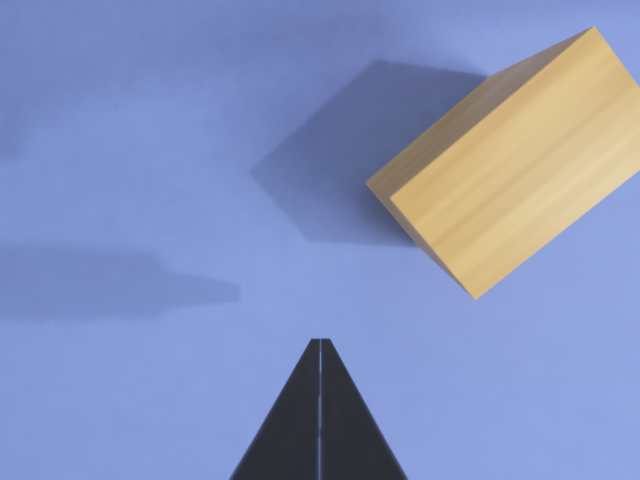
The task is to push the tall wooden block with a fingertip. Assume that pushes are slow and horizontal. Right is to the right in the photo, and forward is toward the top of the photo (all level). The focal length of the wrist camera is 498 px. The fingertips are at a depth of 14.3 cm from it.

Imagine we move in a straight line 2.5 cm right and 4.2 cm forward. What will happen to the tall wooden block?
It slides, and turns clockwise by about 10° (seen from above).

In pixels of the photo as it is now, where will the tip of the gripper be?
[412, 203]

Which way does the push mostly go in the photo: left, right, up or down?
up
